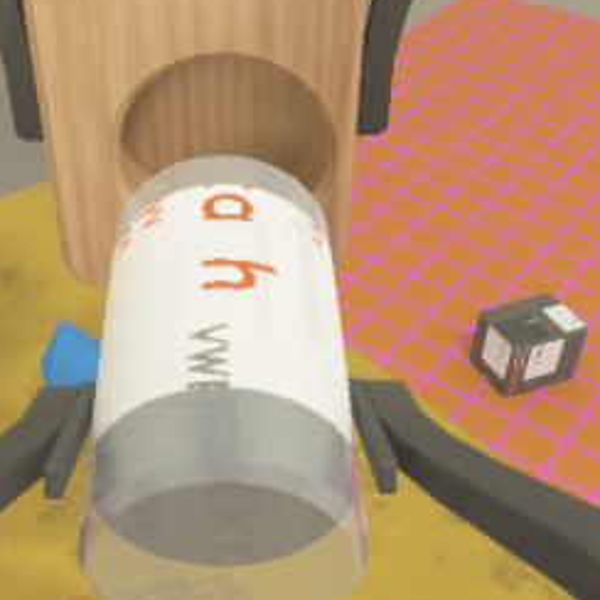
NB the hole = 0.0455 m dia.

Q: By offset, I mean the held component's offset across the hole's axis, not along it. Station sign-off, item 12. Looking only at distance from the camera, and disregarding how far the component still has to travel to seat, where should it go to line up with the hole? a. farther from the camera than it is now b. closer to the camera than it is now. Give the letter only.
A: a
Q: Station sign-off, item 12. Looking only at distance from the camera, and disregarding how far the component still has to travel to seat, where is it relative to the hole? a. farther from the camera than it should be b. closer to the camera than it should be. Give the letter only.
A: b
